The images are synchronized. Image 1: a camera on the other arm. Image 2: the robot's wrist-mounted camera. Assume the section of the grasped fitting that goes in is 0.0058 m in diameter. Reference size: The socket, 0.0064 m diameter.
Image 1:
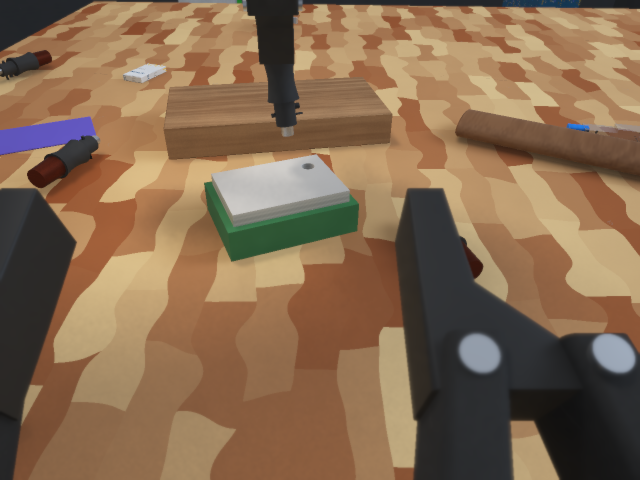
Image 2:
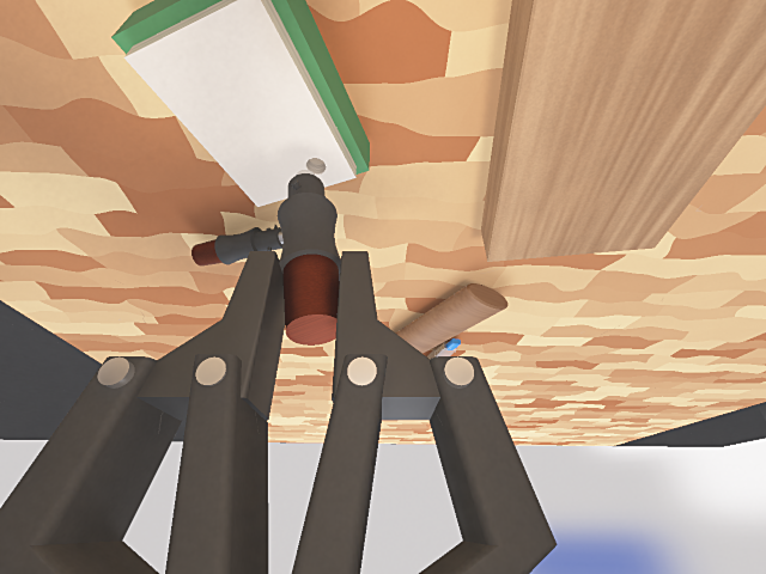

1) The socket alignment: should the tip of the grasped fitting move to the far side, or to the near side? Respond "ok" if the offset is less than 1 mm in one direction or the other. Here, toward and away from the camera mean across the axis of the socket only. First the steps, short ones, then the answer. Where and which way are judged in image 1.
Image 1: tip at [288, 134], socket at [308, 166]
Image 2: tip at [305, 178], socket at [316, 166]
Let g be the gap along the axis, d the offset away from image 1's camera, and s the offset to the right in image 1
s ≈ -9.6 mm
In image 1 it looks 14.8 mm out along the axis: 0.88 g + 0.47 d + 0.01 s = 14.8
In image 2 it looks -2.4 mm across the axis (right is positive): 0.97 d + 0.25 s = -2.4
Solving: g = 16.9 mm, d = 0.0 mm
=> ok

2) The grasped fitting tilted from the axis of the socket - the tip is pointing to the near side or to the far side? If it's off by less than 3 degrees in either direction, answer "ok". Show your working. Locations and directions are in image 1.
If it were straight, the grasped fitting would be seen about 66° from end-on
It's seen about 75° from end-on
Its rear end leans 75 - 66 = 9° to the far side, so its tip points to the near side
=> Near side

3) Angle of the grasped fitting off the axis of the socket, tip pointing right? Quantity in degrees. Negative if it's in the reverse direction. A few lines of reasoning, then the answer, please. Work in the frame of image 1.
Tip at [288, 134]
30 mm back along its center line: [279, 70]
If it were straight, that would be at [286, 72]
The difference has a component of 6.8 px left
At about 2.23 px/mm, that's 6.8 / 2.23 = 3.0 mm
Its rear end leans asin(3.0 / 30) = 6° that way, so its tip points right
=> 6
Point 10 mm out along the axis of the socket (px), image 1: [308, 147]
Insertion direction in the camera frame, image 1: [-0.01, 0.81, 0.58]
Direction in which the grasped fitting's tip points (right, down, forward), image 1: [0.10, 0.89, 0.44]
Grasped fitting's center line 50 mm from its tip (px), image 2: [314, 327]
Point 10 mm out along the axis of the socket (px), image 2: [313, 187]
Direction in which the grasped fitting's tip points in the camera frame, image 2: [-0.16, -0.77, 0.62]
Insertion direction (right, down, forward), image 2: [0.00, -0.84, 0.55]
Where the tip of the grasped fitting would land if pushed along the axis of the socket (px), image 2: [311, 140]
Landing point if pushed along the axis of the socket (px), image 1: [288, 166]
